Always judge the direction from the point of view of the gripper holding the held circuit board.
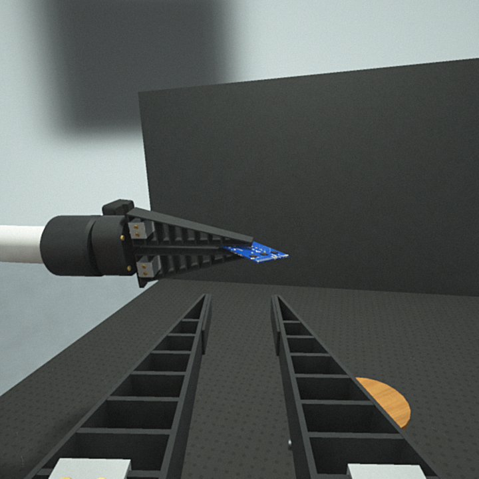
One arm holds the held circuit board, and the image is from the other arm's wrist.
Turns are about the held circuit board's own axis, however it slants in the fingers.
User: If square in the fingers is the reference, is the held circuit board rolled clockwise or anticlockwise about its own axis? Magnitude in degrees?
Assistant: Anticlockwise, 12 deg

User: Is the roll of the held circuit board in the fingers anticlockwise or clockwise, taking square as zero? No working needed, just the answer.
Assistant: Anticlockwise
